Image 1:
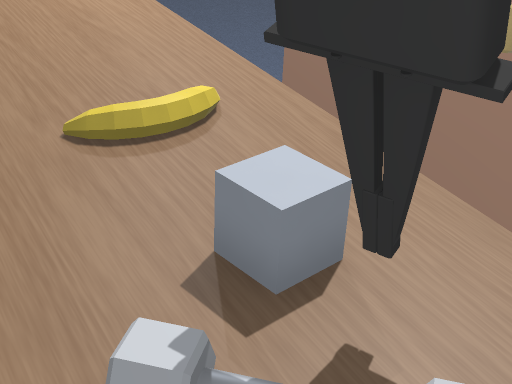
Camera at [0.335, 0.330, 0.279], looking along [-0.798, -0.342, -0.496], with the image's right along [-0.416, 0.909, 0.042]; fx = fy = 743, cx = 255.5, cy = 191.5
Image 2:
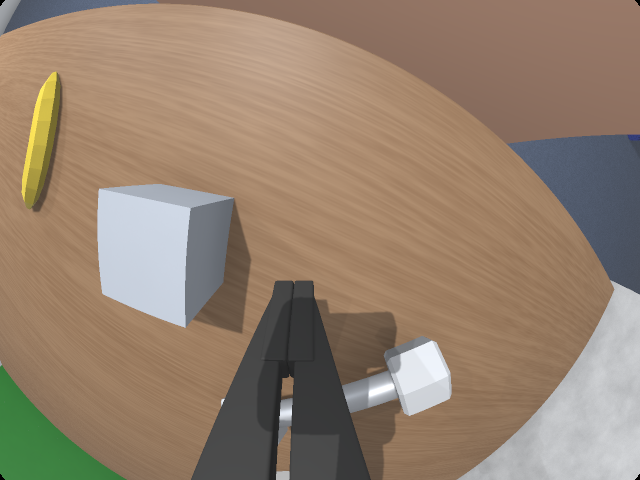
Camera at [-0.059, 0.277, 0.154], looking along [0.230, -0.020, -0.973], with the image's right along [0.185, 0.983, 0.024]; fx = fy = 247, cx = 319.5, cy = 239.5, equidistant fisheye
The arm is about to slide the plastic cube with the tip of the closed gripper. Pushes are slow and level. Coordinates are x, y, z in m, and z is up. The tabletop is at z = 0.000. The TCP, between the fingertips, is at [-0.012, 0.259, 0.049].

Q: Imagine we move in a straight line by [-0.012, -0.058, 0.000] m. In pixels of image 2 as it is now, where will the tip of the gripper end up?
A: [182, 284]

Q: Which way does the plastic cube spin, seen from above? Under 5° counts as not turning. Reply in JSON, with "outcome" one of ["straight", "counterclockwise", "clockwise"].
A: {"outcome": "clockwise"}

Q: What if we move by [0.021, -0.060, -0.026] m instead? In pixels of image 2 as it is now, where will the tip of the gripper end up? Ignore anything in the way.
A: [215, 316]

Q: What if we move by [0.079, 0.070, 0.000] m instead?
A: [432, 375]

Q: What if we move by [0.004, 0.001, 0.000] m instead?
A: [299, 298]

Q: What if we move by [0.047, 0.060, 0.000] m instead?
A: [419, 341]
